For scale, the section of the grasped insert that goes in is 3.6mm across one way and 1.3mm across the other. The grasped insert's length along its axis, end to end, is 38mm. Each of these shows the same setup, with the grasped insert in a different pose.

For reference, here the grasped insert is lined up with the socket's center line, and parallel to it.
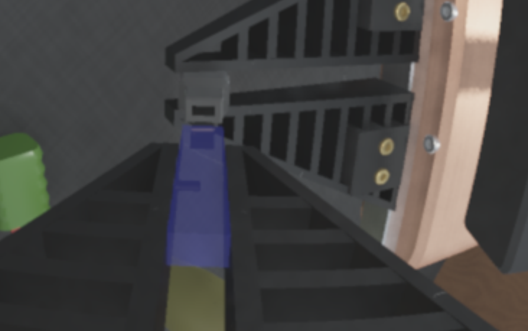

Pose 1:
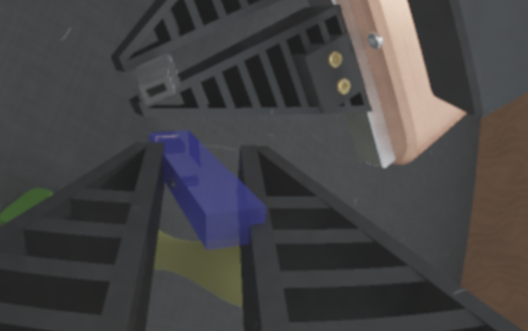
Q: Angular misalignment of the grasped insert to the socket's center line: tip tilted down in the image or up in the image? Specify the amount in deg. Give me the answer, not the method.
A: down, 3 deg
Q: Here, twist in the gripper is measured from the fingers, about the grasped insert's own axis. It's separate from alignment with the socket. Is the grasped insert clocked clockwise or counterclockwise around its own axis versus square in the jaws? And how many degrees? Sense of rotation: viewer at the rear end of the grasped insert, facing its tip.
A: counterclockwise, 3 deg
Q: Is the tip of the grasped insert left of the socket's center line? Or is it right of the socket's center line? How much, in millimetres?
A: right, 0.3 mm
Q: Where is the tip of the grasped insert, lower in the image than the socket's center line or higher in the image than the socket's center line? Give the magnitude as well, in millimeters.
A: lower, 2.1 mm
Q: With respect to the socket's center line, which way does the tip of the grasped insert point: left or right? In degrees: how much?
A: left, 10 deg
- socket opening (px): (156, 90)
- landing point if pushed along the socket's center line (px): (158, 100)
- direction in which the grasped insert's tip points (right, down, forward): [-0.24, -0.12, 0.96]

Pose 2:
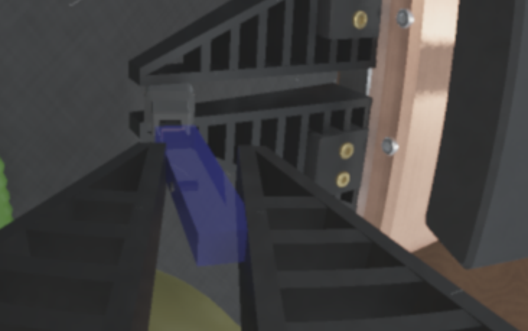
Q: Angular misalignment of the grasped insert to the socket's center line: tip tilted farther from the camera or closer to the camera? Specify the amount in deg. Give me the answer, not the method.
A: closer, 1 deg
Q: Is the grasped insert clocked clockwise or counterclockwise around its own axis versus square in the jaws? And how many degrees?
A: 0 deg
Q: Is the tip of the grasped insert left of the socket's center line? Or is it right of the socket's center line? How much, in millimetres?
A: left, 0.4 mm
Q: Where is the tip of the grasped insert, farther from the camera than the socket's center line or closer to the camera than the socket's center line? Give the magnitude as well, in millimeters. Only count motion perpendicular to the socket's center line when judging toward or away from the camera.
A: closer, 3.0 mm
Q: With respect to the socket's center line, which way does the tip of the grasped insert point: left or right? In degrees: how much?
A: left, 7 deg
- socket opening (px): (170, 124)
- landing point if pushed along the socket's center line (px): (167, 109)
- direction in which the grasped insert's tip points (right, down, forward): [-0.19, -0.22, 0.96]

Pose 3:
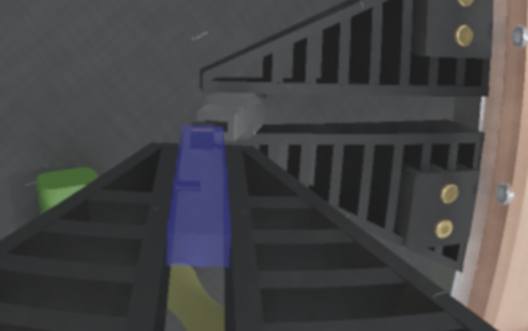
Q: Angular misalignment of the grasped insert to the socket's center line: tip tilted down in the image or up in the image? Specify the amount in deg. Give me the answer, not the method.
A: up, 9 deg
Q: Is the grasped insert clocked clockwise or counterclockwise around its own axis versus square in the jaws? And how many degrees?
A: 0 deg
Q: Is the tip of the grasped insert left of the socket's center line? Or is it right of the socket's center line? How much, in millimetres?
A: left, 2.1 mm
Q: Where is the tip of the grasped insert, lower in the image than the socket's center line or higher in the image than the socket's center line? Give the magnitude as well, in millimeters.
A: higher, 0.4 mm
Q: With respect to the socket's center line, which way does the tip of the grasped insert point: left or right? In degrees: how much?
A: left, 15 deg
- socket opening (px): (215, 126)
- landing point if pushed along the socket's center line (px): (203, 123)
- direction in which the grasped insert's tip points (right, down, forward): [0.04, -0.22, 0.98]

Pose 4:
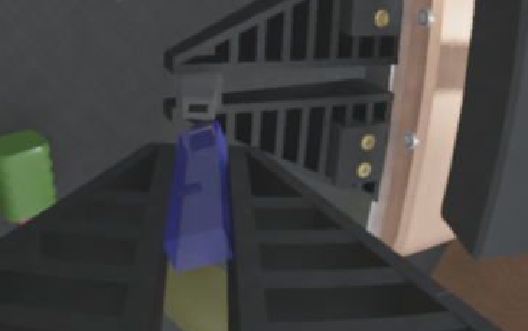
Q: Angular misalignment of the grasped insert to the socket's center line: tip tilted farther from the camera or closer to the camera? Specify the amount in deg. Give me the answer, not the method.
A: 0 deg
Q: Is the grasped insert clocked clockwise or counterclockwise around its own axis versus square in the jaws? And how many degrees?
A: counterclockwise, 21 deg
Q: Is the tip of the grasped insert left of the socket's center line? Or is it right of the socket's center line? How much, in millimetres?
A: right, 1.1 mm
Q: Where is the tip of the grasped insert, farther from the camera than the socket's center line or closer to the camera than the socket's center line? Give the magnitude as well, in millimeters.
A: closer, 3.2 mm
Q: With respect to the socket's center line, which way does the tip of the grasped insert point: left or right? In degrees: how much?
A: 0 deg
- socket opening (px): (197, 108)
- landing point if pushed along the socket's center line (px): (203, 93)
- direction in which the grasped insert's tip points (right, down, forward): [0.04, -0.22, 0.98]

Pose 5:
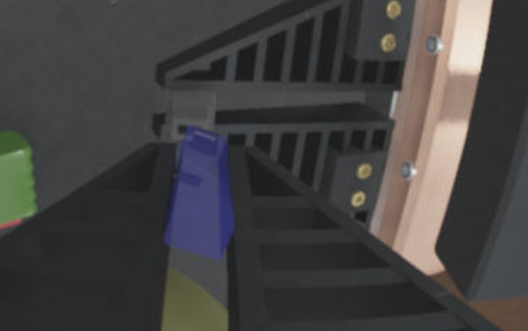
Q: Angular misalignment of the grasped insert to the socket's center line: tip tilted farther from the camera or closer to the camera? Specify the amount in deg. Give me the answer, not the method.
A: farther, 4 deg
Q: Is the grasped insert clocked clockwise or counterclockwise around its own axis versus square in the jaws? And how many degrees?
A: clockwise, 17 deg
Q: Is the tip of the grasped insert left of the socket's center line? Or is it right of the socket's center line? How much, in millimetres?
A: right, 2.7 mm
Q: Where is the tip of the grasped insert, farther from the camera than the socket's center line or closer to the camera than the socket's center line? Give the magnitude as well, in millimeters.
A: closer, 3.7 mm
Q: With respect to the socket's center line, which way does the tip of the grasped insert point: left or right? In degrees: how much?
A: right, 1 deg
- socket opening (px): (188, 130)
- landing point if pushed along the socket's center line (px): (204, 112)
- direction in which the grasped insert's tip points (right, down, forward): [0.05, -0.14, 0.99]

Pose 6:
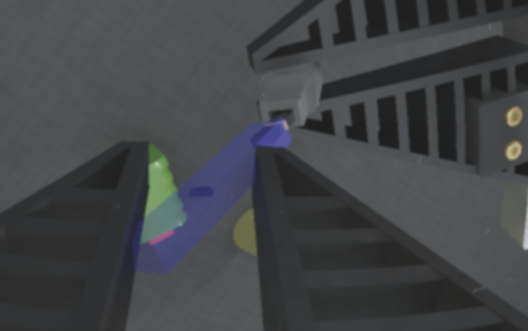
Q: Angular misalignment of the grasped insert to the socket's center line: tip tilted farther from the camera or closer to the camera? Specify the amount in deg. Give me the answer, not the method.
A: closer, 9 deg
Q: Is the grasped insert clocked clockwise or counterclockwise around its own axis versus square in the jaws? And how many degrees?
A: counterclockwise, 30 deg
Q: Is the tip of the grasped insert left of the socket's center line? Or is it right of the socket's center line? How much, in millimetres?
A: right, 1.0 mm
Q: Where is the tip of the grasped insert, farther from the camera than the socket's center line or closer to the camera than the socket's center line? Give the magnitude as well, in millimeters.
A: closer, 0.7 mm
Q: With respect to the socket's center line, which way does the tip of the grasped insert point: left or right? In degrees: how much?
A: right, 14 deg
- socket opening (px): (281, 115)
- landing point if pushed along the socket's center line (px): (288, 113)
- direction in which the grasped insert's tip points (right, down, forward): [0.56, -0.33, 0.76]

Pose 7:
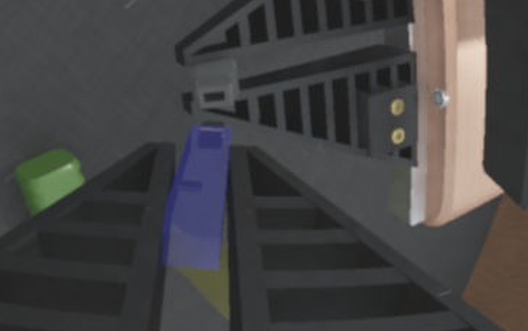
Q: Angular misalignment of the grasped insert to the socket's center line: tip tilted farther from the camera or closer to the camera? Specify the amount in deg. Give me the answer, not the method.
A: 0 deg
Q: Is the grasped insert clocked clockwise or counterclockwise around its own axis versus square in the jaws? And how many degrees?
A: 0 deg
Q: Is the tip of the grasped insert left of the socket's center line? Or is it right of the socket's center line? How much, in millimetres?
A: 0.0 mm
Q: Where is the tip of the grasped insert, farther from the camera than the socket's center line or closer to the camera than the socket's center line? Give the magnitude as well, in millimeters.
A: closer, 0.1 mm
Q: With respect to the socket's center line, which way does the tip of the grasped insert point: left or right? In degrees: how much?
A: right, 3 deg
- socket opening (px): (214, 96)
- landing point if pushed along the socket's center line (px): (214, 96)
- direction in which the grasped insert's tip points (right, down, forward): [0.12, -0.22, 0.97]
